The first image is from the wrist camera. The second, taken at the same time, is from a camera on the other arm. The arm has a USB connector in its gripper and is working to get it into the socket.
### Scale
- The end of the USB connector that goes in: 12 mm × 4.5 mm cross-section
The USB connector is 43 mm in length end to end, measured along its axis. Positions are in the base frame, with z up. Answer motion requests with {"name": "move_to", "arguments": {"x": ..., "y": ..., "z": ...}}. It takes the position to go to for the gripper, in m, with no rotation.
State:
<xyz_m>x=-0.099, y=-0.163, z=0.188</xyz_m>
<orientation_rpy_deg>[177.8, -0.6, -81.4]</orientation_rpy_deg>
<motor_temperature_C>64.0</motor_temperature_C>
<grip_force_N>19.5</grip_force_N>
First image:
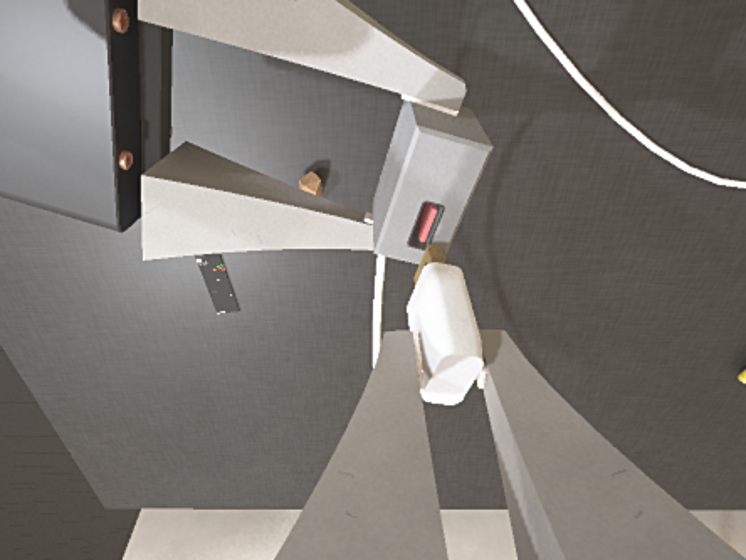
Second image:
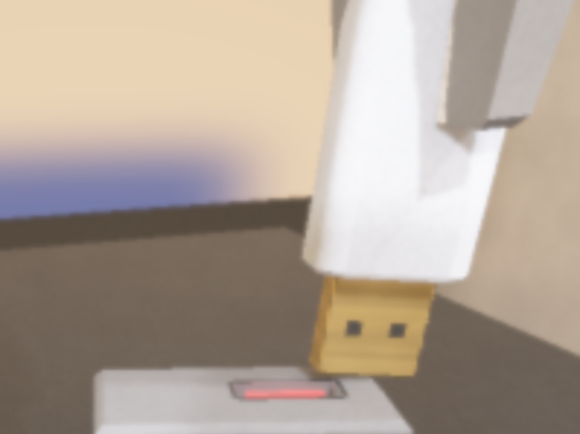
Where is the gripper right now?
x=-0.099, y=-0.163, z=0.188
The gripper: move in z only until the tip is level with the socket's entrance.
{"name": "move_to", "arguments": {"x": -0.099, "y": -0.163, "z": 0.187}}
